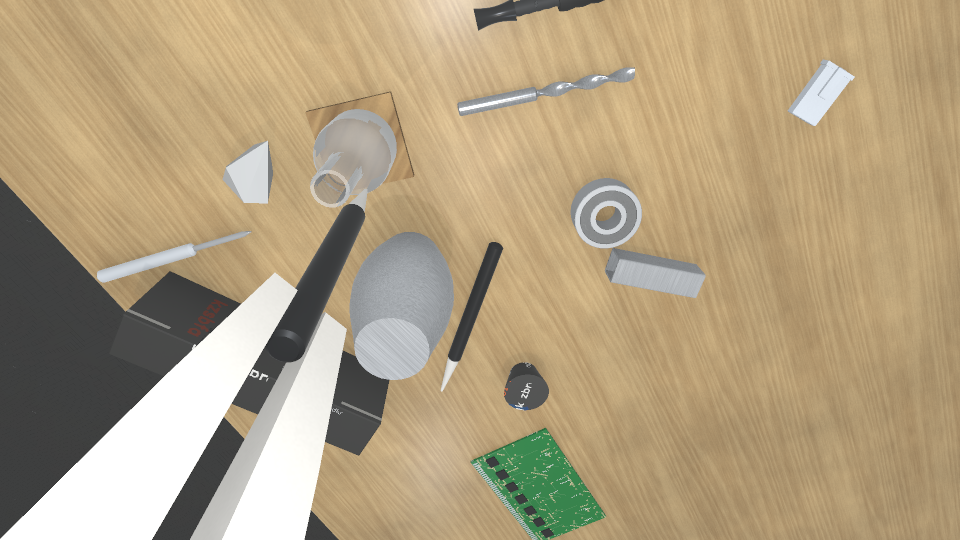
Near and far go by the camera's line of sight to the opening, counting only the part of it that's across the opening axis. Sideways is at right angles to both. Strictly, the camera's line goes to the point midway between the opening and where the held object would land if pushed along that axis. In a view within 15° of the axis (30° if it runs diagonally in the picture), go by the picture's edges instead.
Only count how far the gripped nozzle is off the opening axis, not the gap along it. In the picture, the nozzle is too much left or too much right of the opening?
Too much right

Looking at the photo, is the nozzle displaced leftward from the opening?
No

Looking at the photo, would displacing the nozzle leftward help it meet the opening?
Yes
